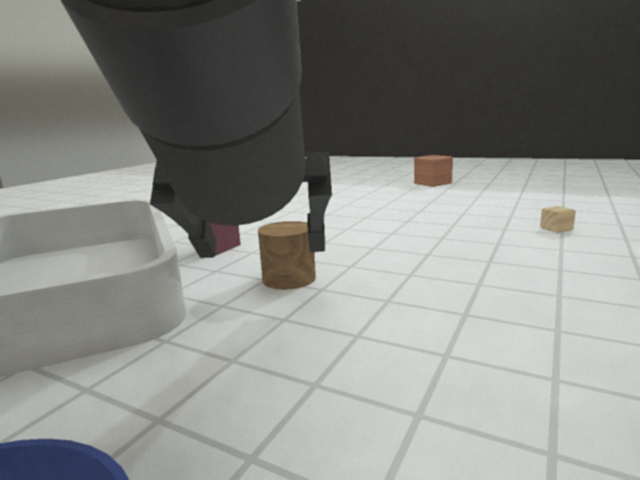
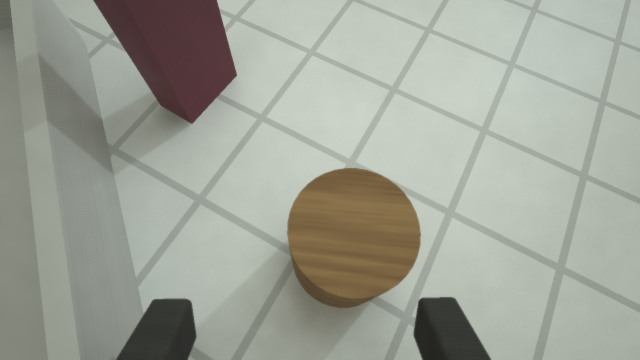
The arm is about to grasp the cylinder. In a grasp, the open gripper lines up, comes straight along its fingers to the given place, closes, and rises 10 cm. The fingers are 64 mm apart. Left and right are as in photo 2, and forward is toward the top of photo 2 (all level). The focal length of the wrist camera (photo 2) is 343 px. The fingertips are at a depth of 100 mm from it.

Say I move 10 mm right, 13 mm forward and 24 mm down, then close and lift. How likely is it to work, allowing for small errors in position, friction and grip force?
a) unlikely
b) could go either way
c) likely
b

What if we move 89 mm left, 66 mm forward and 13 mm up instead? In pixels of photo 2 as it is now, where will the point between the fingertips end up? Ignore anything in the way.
(36, 98)
